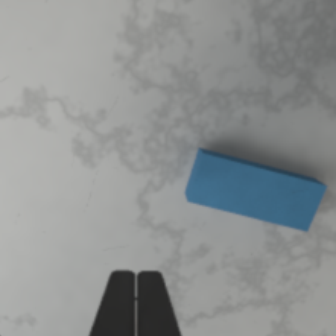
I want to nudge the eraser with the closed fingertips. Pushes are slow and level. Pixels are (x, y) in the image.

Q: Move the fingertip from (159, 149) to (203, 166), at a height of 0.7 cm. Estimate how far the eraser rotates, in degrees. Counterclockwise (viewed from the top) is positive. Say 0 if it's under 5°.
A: 0
